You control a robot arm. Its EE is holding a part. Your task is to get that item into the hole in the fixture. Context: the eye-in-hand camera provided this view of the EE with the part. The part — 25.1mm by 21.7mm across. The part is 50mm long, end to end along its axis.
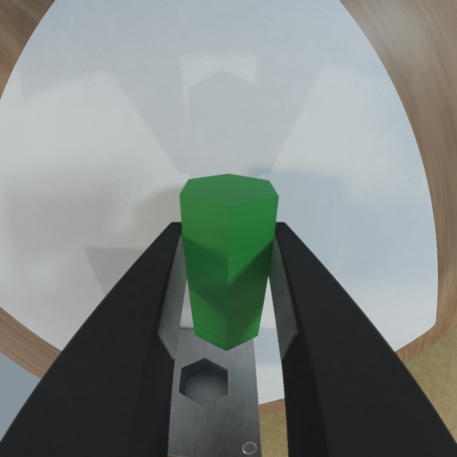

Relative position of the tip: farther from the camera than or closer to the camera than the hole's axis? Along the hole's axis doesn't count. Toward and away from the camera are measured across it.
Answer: farther
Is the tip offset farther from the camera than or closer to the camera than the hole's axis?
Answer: farther
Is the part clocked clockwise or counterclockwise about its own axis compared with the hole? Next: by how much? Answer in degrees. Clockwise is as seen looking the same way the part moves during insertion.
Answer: clockwise, 0.3 deg
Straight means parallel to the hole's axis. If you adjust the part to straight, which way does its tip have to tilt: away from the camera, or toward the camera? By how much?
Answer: Away from the camera, 4.7 degrees
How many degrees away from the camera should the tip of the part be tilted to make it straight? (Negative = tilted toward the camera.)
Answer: 4.7°
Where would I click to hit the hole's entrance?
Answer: (203,381)
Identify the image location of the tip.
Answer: (226,322)
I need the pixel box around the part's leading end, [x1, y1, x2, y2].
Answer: [195, 299, 257, 349]
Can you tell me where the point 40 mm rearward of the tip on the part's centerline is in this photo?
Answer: (228,222)
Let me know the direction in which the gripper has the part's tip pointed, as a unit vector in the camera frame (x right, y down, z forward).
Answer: [-0.02, 0.87, 0.49]
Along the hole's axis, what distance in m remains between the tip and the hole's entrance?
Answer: 0.0456 m
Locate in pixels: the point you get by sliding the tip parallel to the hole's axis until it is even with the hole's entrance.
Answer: (226,368)
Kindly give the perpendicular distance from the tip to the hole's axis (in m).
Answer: 0.0136 m
